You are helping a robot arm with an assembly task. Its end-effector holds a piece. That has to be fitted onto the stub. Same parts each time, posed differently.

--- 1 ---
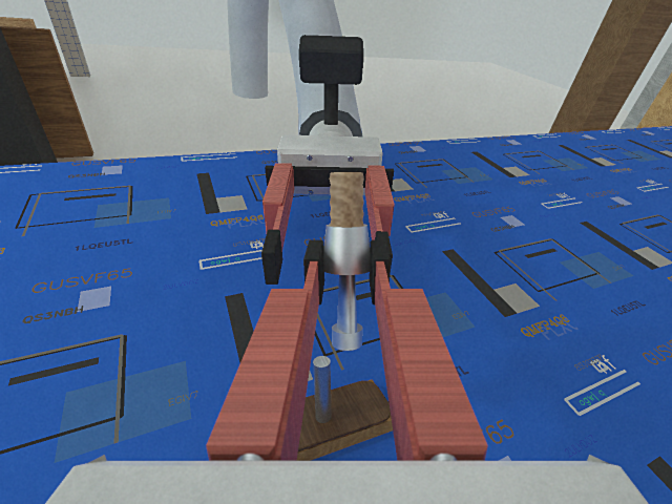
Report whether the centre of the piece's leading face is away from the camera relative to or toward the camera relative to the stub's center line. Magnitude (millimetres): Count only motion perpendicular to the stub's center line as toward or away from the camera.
Toward, 0.7 mm
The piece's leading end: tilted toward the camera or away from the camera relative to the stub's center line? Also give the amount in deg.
Toward, 12°
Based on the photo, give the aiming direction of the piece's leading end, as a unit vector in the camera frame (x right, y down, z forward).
[0.00, 0.98, 0.18]

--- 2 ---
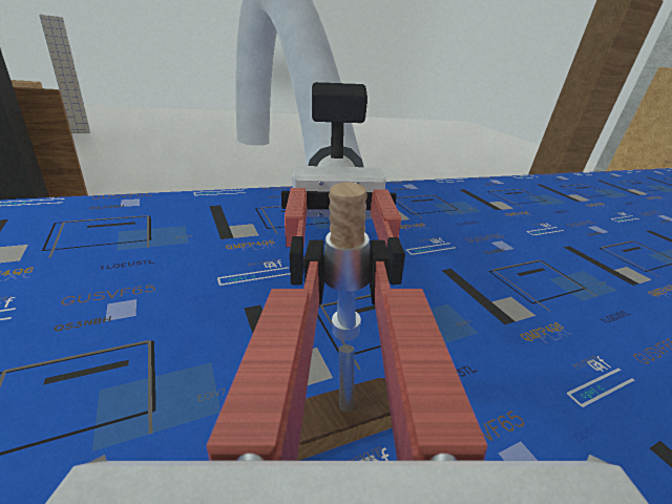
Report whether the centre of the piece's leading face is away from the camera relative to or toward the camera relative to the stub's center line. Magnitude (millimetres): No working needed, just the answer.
Toward, 1.3 mm
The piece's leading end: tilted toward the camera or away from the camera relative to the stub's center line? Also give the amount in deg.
Away, 20°
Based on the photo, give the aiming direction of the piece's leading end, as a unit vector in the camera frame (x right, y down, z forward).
[-0.01, 0.82, 0.57]

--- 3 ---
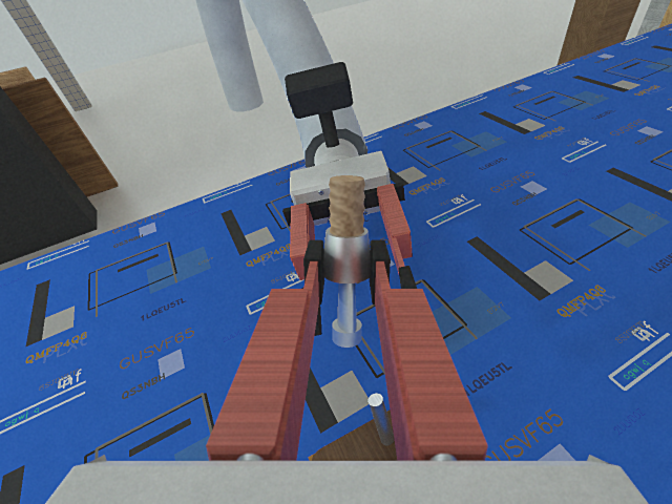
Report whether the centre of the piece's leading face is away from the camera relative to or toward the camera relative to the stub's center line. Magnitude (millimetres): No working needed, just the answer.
Away, 2.5 mm
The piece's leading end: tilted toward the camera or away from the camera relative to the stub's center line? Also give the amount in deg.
Toward, 4°
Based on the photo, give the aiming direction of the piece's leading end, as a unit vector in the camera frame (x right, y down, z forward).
[0.00, 0.93, 0.38]

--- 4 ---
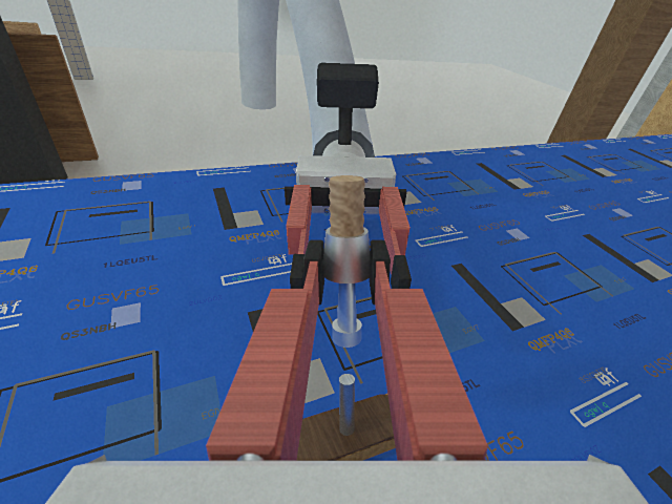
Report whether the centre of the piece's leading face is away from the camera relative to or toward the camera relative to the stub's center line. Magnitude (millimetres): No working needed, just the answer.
0.0 mm
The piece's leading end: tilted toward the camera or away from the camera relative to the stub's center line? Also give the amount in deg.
0°
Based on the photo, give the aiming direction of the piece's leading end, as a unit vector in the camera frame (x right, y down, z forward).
[0.00, 0.93, 0.38]

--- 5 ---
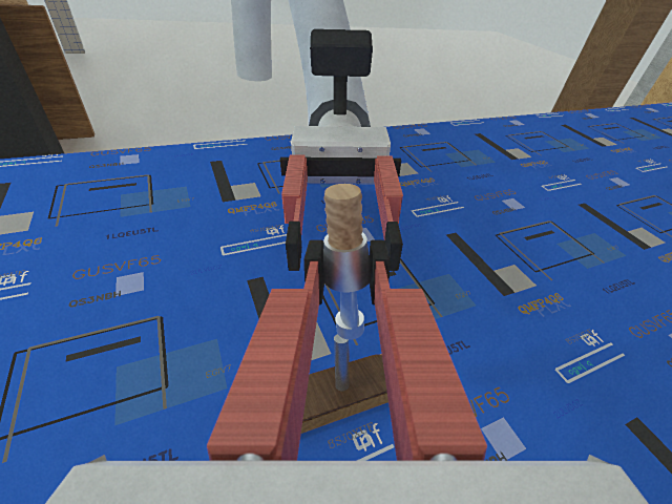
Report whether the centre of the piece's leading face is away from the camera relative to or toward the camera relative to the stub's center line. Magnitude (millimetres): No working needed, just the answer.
Toward, 7.6 mm
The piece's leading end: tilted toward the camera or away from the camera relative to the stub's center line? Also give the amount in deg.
Away, 10°
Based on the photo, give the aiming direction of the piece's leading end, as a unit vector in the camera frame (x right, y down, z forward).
[0.04, 0.81, 0.59]

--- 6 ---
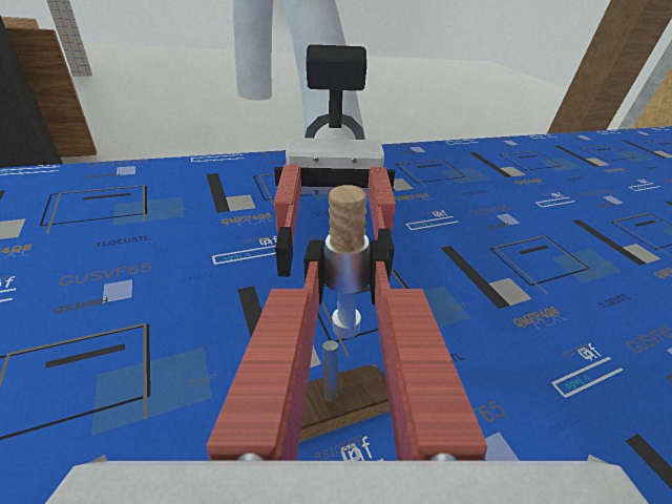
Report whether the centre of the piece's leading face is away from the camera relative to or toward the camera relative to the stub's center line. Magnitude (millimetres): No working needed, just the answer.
Toward, 0.3 mm
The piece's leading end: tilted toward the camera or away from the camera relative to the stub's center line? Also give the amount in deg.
Away, 16°
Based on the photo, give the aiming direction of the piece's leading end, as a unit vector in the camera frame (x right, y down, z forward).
[-0.01, 0.79, 0.62]

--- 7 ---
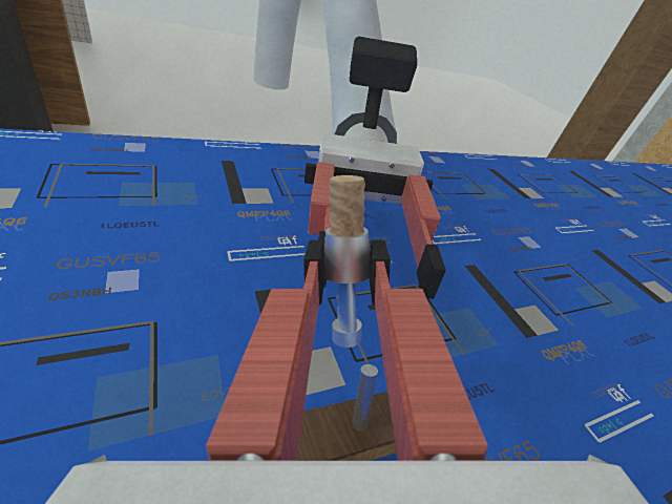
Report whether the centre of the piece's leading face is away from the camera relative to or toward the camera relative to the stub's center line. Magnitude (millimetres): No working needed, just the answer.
Away, 9.0 mm
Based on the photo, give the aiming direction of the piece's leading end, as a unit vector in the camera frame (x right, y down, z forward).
[0.00, 0.93, 0.38]

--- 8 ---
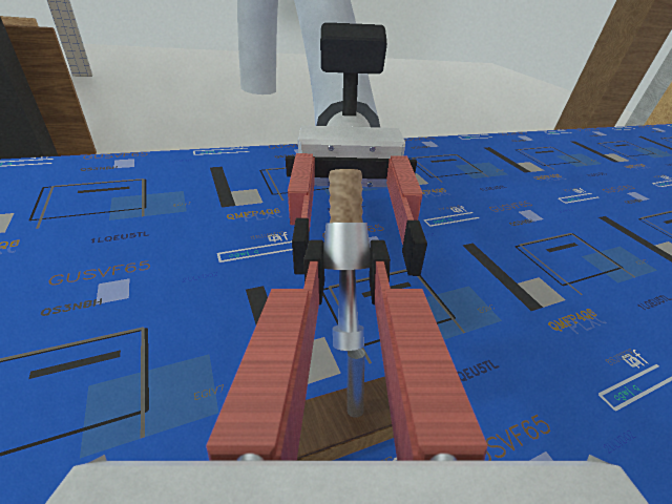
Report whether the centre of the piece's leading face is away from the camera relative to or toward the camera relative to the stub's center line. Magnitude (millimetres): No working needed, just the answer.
Toward, 0.7 mm
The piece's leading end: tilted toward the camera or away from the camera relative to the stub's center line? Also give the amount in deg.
Toward, 18°
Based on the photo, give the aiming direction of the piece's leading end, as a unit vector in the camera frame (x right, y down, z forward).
[0.02, 1.00, 0.07]
